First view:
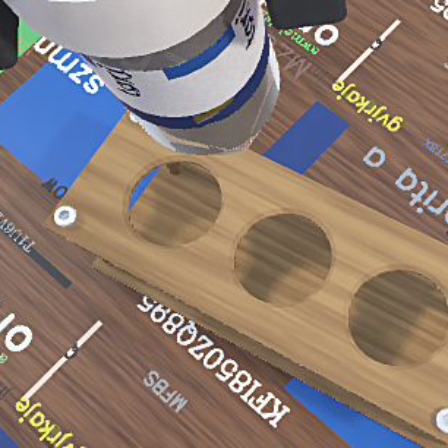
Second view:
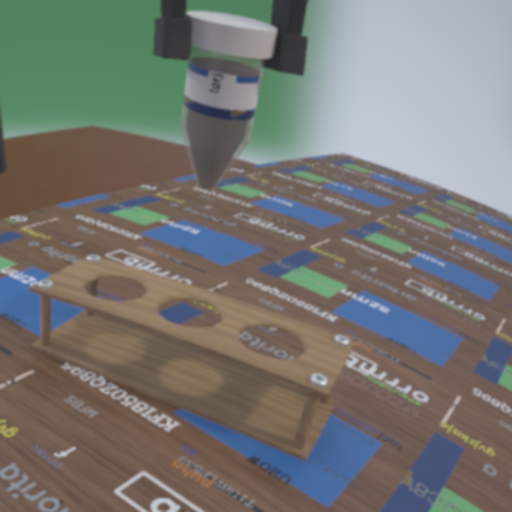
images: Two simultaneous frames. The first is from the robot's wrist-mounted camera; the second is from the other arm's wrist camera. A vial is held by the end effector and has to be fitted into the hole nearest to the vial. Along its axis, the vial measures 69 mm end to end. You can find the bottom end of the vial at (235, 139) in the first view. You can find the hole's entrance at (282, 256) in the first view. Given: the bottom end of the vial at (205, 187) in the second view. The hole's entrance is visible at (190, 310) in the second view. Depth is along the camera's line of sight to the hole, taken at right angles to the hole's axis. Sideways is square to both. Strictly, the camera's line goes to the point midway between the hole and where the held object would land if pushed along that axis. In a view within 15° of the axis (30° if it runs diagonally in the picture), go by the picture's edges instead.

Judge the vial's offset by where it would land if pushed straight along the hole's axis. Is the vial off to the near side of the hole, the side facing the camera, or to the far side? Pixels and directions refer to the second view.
far
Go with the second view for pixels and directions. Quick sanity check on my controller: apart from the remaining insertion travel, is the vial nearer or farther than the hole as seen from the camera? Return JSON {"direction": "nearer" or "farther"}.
{"direction": "farther"}
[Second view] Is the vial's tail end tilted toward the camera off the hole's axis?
yes
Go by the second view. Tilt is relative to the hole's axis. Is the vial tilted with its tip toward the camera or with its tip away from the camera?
It's tilted 10° with its tip away from the camera.
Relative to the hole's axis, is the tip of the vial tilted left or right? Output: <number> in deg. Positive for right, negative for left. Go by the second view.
-3
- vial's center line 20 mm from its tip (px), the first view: (209, 92)
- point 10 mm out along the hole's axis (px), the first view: (275, 241)
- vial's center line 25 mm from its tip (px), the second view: (215, 130)
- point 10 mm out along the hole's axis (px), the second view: (193, 289)
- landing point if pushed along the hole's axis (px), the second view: (191, 308)
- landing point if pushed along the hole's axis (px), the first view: (284, 248)
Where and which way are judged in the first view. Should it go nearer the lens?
Yes
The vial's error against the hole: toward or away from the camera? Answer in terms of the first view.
Away
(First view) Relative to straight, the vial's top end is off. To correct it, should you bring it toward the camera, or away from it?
away
